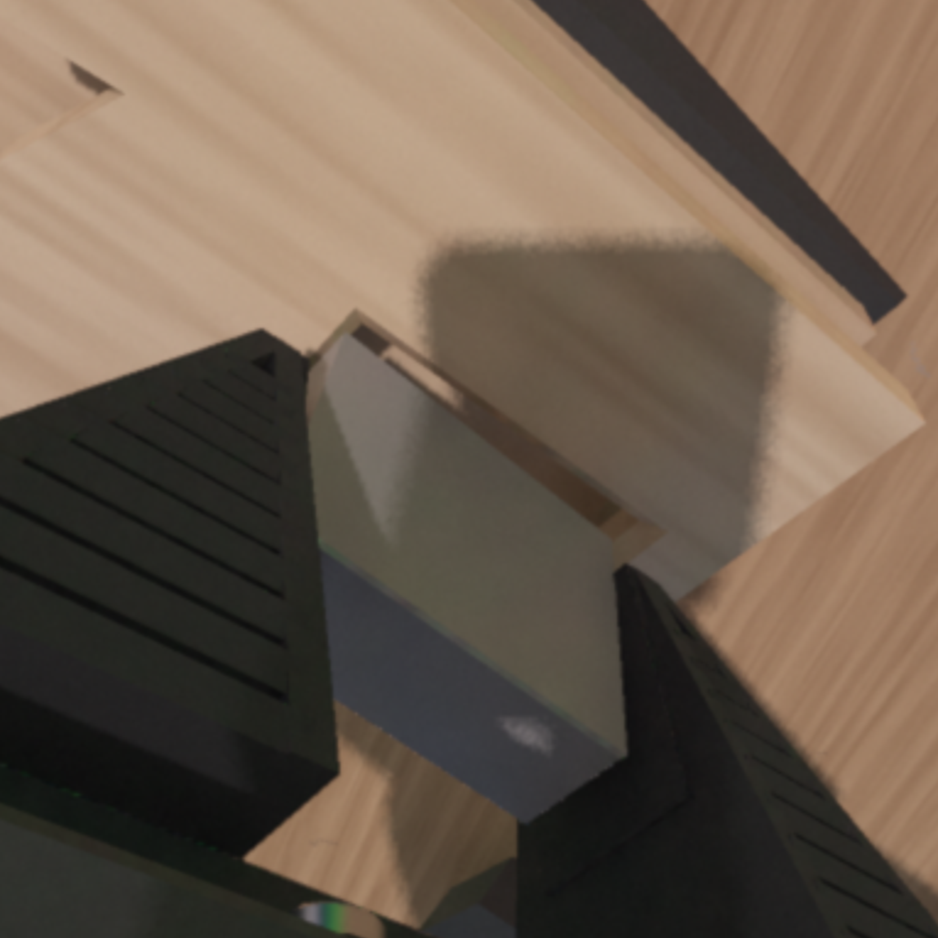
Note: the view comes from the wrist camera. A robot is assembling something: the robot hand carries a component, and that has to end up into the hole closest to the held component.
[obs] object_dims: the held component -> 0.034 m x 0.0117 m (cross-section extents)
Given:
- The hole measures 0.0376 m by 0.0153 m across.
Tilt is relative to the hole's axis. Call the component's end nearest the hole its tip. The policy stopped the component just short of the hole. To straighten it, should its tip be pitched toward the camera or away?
Its tip should be pitched toward the camera.
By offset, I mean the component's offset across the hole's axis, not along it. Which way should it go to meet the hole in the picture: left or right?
Right
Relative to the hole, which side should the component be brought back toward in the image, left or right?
Right
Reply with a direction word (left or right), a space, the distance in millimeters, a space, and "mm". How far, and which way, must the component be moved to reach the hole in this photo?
right 1.5 mm
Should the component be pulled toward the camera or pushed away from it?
pushed
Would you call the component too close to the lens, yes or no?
Yes
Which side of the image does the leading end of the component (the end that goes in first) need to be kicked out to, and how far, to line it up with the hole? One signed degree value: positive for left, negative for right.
3°
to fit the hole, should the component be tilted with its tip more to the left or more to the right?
left
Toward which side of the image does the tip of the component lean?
Right
